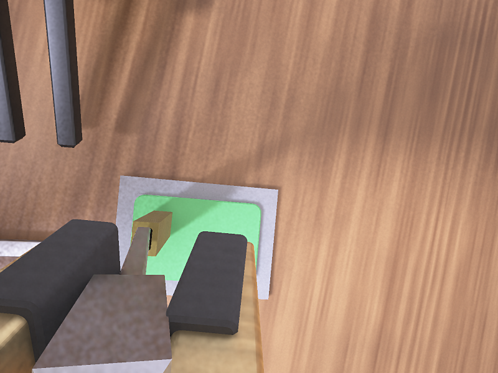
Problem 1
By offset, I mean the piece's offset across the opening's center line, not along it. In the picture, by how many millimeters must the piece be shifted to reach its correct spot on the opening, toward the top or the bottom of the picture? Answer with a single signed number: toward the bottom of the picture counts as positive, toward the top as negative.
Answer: +1.0 mm
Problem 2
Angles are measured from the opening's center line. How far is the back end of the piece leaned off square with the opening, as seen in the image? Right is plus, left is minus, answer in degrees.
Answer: 9°
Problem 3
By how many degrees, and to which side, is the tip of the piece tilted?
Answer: 9° to the left
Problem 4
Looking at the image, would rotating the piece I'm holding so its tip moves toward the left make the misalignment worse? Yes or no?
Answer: Yes
